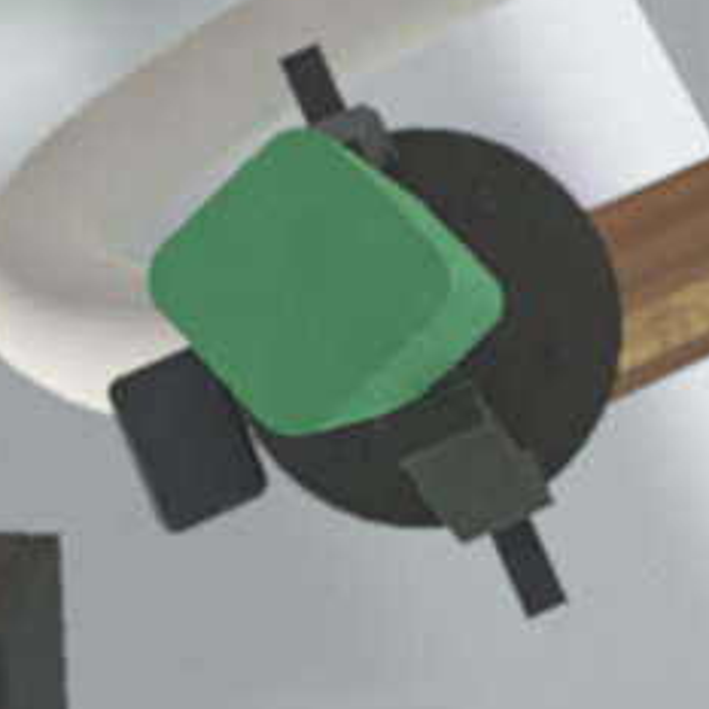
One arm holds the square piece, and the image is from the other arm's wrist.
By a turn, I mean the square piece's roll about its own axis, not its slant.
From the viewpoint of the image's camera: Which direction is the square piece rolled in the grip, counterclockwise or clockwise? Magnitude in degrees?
20° counterclockwise
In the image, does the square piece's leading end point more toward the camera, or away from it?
Toward
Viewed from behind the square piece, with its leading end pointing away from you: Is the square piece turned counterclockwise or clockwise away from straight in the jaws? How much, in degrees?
20° clockwise
